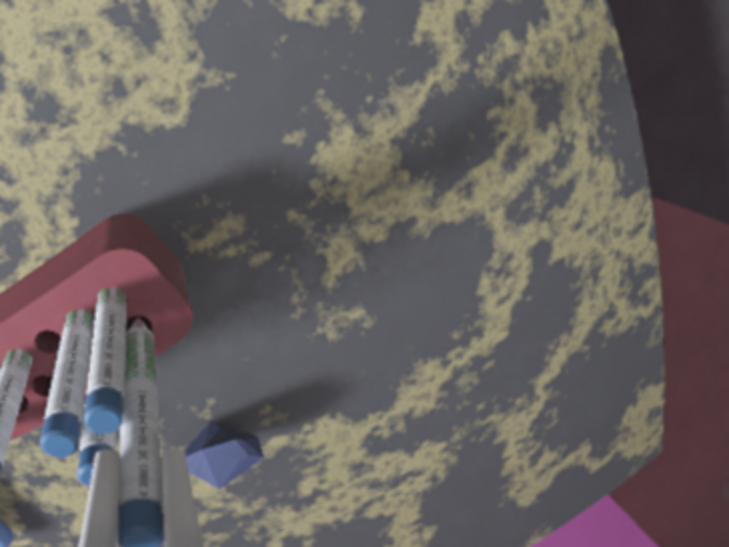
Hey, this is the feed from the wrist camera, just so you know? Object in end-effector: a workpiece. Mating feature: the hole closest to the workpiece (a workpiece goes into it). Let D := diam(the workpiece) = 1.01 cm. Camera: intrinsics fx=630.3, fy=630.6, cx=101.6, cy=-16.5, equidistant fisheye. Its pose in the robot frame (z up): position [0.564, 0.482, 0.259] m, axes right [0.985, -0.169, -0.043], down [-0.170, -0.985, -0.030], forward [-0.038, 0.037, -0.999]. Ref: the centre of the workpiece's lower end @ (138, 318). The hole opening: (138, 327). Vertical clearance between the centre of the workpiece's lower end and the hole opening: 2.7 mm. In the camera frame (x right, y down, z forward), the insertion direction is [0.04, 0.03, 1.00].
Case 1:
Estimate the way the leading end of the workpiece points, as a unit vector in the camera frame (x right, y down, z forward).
[0.04, 0.03, 1.00]
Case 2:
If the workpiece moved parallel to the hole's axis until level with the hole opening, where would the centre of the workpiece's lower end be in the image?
(138, 315)
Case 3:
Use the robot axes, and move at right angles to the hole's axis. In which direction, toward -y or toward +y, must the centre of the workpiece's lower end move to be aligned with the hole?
-y
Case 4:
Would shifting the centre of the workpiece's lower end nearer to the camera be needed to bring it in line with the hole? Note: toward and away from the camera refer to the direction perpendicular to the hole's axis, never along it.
no
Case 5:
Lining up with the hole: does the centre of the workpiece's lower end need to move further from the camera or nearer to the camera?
further
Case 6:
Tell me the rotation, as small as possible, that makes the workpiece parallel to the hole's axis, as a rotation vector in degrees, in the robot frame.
[0, 0, 0]
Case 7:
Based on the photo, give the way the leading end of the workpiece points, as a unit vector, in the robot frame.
[0.00, 0.00, -1.00]
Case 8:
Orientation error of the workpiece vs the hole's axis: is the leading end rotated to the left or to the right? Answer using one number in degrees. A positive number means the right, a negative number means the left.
0
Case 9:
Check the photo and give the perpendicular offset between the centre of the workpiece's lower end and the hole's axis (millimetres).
5 mm
